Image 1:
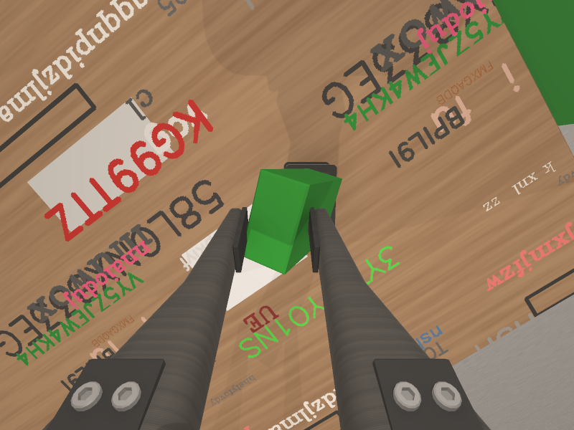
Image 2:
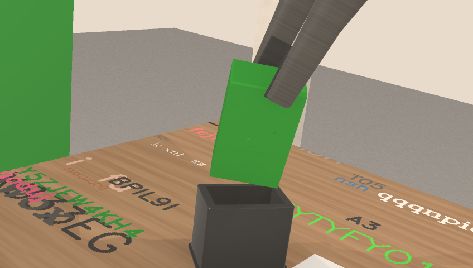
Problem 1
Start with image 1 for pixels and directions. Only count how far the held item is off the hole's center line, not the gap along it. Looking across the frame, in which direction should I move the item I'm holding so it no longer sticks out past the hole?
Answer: To the left.
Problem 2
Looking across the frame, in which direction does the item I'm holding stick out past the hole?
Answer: To the right.
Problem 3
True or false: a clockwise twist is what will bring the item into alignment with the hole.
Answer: False
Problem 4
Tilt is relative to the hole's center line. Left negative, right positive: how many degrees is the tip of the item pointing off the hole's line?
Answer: 22°
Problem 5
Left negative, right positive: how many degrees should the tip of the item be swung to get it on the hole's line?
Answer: -22°
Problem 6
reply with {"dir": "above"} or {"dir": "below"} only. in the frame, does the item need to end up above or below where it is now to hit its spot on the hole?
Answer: {"dir": "below"}
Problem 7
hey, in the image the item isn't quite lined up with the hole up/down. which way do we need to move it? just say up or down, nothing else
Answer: down
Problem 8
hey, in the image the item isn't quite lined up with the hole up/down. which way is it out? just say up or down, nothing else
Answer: up
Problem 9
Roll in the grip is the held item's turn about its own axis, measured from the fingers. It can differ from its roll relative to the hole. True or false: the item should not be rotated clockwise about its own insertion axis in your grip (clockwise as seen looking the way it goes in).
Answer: True
